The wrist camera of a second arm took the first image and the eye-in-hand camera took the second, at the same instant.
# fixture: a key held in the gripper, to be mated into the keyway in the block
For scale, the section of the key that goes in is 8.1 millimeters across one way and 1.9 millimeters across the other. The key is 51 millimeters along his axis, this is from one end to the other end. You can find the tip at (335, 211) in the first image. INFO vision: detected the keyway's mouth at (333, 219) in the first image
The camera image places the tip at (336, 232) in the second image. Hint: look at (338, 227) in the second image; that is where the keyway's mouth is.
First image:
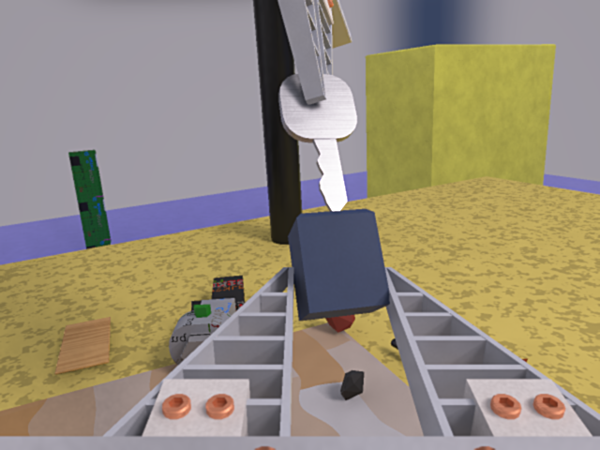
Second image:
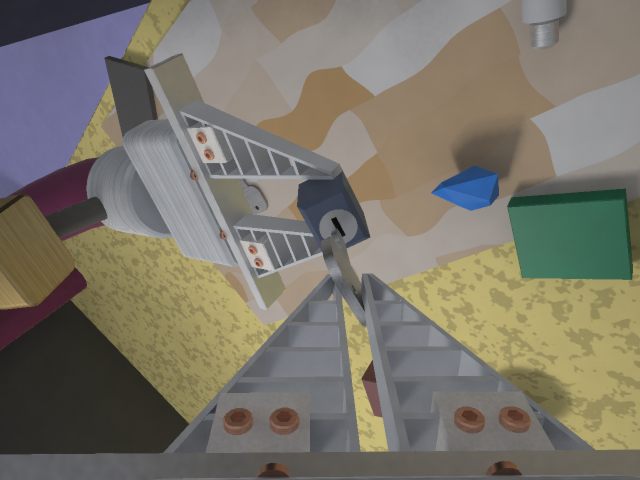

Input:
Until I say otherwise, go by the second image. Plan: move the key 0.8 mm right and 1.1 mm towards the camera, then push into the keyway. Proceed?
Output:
No. Swing the key's rear end 2.2° left, pivoting on its tip. Turn it 2.9° clockwise, as seen from its rear end. Then make that move, and guide it straight in.

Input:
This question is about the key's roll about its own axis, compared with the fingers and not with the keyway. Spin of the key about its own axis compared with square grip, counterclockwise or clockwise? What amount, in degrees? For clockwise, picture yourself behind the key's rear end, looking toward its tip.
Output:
30.2° counterclockwise
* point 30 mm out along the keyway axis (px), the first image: (319, 134)
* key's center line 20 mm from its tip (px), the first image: (325, 155)
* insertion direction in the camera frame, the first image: [0.13, 0.95, -0.29]
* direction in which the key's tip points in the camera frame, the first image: [0.13, 0.94, -0.33]
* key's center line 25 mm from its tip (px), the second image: (343, 261)
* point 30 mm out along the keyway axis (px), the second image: (343, 263)
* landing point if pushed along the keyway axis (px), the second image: (336, 230)
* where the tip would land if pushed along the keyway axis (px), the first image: (336, 218)

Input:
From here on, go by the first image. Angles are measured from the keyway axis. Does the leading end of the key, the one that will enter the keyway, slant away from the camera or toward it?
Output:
toward

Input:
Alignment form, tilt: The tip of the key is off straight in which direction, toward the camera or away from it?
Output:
The tip is off straight by 2.2° toward the camera.
